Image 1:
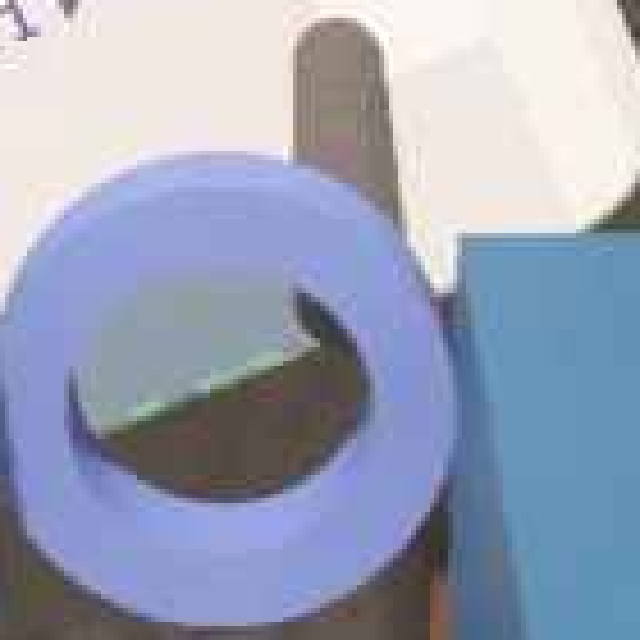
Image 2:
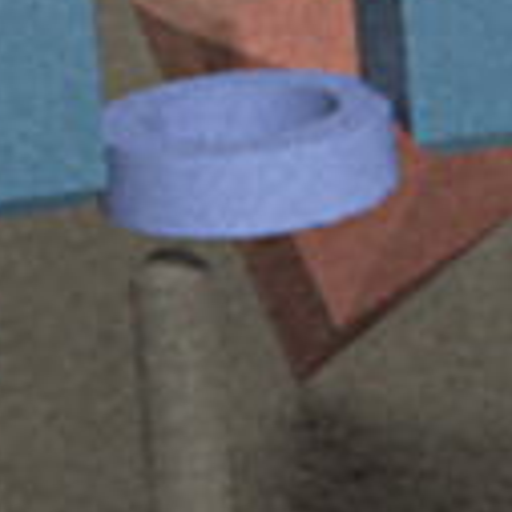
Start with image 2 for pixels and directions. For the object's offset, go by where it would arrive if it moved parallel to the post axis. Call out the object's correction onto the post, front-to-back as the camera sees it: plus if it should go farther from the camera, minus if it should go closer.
-3.0 mm

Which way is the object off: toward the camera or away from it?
Away from the camera, 3.0 mm.

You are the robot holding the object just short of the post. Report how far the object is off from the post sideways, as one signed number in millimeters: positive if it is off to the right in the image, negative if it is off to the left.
+6.7 mm

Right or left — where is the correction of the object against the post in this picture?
Left

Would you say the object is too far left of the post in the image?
No
